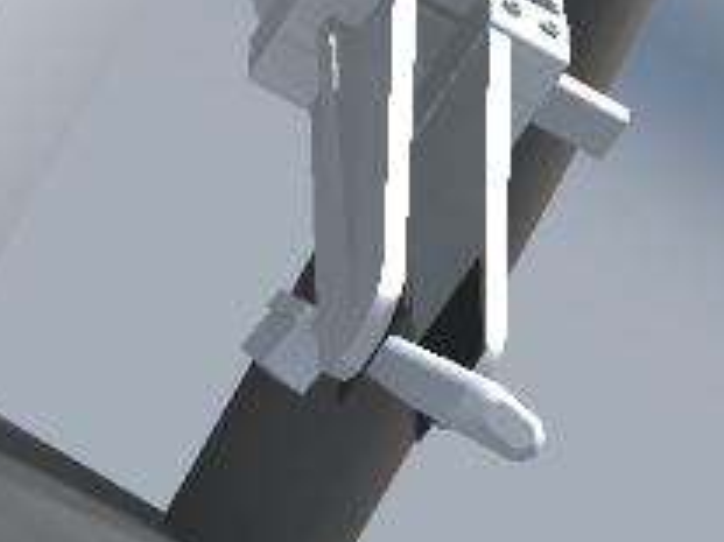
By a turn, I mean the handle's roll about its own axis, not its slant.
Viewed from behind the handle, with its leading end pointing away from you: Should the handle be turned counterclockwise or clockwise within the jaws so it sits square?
clockwise
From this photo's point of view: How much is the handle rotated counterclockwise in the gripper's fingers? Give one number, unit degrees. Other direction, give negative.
-14
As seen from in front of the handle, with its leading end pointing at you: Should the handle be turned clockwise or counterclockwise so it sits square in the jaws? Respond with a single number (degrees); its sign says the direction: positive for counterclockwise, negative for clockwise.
+14
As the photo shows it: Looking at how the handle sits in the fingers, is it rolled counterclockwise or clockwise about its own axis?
clockwise
